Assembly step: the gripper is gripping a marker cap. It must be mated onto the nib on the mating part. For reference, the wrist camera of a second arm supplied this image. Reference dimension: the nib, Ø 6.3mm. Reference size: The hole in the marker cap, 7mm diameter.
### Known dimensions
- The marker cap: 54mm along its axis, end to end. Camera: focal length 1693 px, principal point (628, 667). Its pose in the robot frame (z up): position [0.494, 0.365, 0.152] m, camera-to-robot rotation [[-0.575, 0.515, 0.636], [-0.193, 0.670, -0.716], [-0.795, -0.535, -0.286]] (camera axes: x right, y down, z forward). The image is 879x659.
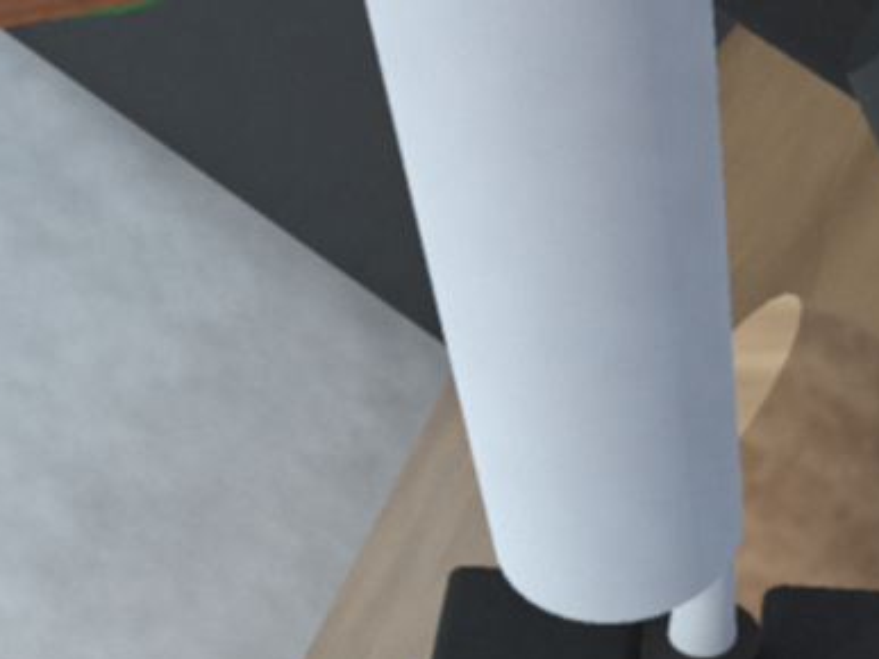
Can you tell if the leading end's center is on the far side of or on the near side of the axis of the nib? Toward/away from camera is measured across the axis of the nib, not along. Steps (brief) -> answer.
Leading end at (618, 530), nib at (711, 491)
Gap along the axis ≈ 1.1 mm
Pushed straight on, it lands at (618, 549)
Its miss has a component of 62.0 px to the near side
Scale that way ≈ 14.37 px/mm
Offset = 62.0 / 14.37 = 4.3 mm
Final answer: Near side

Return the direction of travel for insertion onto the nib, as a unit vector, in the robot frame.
[0.82, 0.00, -0.57]

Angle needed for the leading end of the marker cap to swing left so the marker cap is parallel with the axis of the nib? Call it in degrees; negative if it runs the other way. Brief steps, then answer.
Leading end at (618, 530)
20 mm back along its center line: (558, 119)
If it were straight, that would be at (626, 66)
The difference has a component of 62.0 px left
At about 30.08 px/mm, that's 62.0 / 30.08 = 2.1 mm
Its tail end leans asin(2.1 / 20) = 6° that way, so its leading end points right
Final answer: +6

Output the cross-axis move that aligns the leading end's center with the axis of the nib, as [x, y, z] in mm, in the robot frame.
[-1.8, -4.9, -2.6]

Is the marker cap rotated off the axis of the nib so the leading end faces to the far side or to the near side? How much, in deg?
10° to the far side

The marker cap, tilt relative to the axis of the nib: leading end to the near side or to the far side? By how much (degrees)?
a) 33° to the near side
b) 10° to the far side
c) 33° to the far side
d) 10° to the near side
b

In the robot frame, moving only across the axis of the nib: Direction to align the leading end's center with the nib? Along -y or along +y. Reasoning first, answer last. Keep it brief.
Move right ≈ 3.9 mm, along [-0.57, -0.15, -0.81]
Move to the far side ≈ 4.3 mm, along [0.09, -0.99, 0.13]
y: 3.9 × -0.15 + 4.3 × -0.99 = -4.8 mm
Final answer: -y

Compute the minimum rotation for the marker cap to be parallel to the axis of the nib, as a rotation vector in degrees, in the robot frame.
[6, -4, 9]

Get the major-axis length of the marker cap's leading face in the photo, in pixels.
248

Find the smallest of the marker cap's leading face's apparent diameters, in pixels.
184

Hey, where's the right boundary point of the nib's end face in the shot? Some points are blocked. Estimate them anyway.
(732, 492)

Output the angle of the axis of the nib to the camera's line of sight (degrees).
53

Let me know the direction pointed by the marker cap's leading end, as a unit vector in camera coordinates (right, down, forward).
[0.09, 0.60, 0.79]
